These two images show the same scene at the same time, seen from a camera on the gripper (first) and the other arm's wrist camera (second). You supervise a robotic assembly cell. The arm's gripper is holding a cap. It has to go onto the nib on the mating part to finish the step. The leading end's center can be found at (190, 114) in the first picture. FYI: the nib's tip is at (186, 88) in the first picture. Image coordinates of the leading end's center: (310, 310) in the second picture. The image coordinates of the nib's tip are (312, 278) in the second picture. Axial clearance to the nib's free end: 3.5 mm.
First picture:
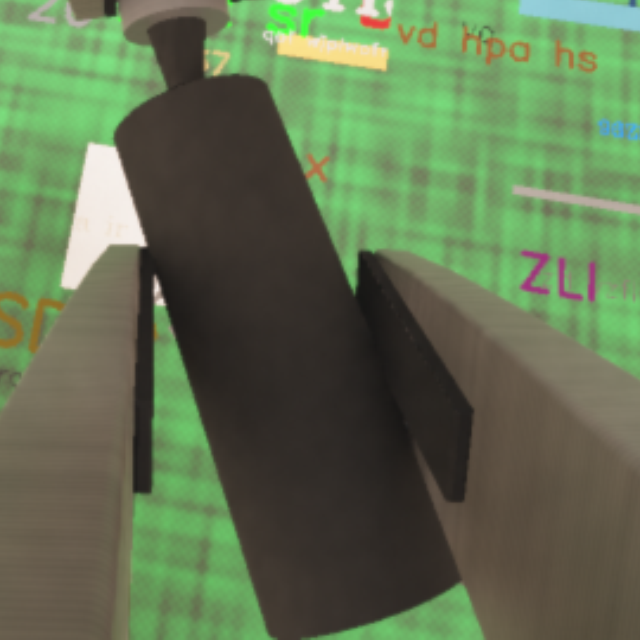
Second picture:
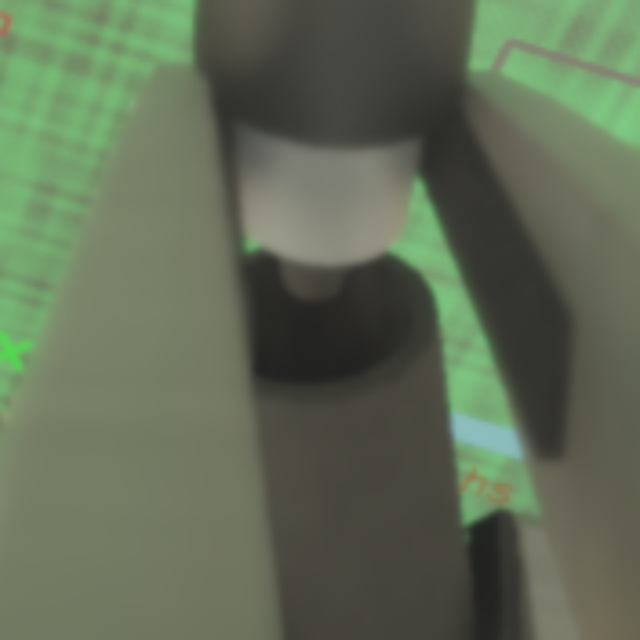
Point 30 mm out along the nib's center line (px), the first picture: (224, 335)
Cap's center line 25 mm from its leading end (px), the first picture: (261, 310)
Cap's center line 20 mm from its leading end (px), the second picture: (339, 513)
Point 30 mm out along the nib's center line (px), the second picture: (293, 533)
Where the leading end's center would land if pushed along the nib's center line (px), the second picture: (312, 277)
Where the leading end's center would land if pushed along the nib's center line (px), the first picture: (186, 88)
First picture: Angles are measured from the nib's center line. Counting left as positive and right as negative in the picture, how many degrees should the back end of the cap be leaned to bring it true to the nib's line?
10°
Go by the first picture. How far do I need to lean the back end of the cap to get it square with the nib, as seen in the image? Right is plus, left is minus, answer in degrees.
-10°
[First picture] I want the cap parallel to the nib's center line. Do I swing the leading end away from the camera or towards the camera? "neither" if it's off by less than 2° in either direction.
Towards
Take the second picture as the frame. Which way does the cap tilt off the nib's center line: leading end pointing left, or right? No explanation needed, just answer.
Left
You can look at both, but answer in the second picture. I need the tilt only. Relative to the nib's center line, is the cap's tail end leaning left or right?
Right
